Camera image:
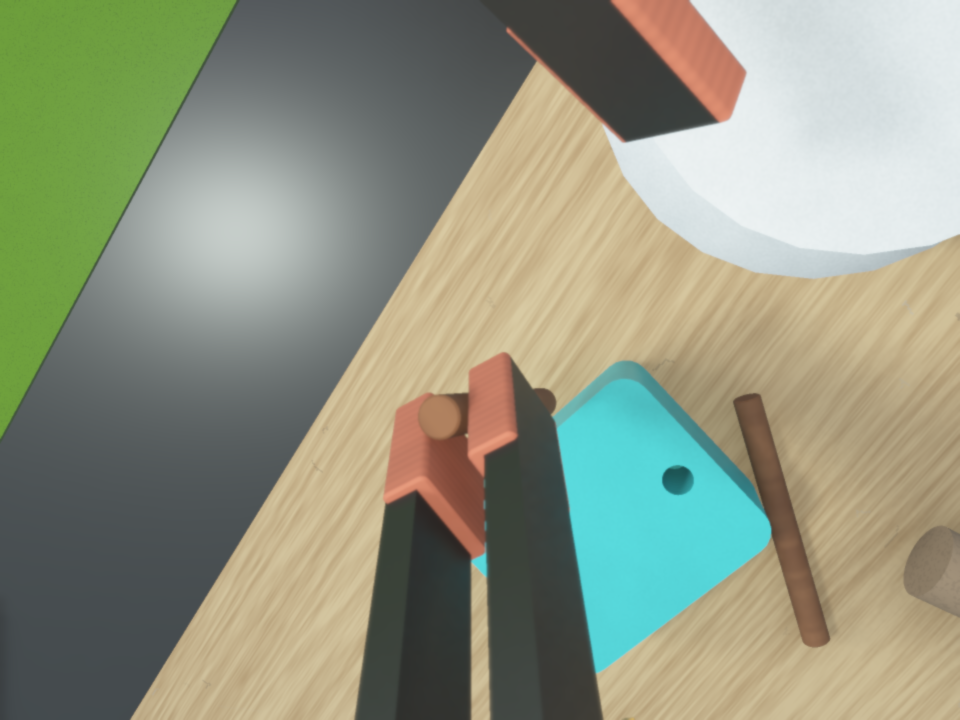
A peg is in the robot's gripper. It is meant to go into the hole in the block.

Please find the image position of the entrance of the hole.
(677, 480)

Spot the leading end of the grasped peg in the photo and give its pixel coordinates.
(542, 402)

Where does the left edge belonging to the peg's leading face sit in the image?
(527, 400)

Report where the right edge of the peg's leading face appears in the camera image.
(556, 404)

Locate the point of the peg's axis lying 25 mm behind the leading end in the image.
(516, 406)

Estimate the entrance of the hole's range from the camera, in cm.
21.2 cm

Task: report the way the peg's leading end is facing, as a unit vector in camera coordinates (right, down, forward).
[0.31, 0.02, 0.95]

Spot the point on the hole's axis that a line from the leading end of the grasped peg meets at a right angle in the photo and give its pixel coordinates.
(678, 486)

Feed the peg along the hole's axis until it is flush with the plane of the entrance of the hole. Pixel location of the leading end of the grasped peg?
(544, 398)

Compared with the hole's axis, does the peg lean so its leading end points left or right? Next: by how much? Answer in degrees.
8° right

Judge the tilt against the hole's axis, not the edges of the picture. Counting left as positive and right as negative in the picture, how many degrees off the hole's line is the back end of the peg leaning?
8°

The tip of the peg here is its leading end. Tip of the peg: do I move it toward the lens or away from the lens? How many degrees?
Toward the lens, 10°

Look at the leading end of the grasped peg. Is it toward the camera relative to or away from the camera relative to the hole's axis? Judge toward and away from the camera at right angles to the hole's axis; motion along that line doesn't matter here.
toward

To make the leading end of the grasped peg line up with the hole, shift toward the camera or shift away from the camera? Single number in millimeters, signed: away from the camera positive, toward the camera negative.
16.6

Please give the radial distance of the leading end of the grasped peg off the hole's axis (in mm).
39.7
